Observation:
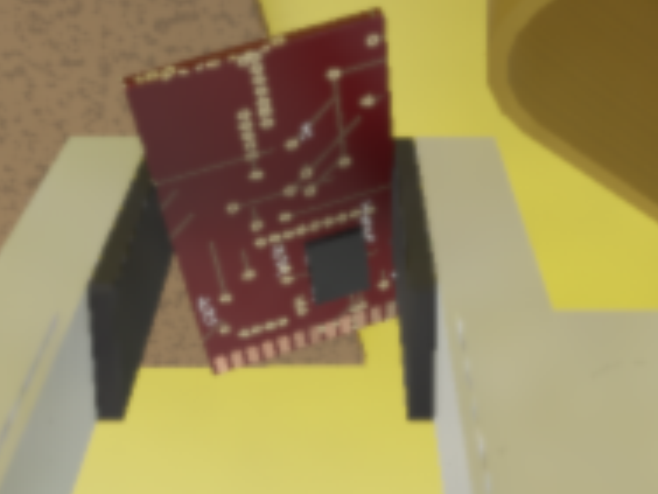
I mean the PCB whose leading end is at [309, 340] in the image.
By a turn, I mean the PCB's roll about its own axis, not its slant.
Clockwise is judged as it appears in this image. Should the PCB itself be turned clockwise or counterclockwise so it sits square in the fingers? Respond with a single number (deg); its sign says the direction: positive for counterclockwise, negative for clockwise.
-18
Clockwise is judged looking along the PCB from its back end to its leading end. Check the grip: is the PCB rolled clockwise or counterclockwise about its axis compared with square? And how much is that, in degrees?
Counterclockwise, 18 deg
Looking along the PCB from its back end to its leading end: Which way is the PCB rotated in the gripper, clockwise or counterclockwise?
Counterclockwise
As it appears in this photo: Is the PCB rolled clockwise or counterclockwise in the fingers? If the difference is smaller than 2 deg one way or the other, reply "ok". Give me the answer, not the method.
Counterclockwise
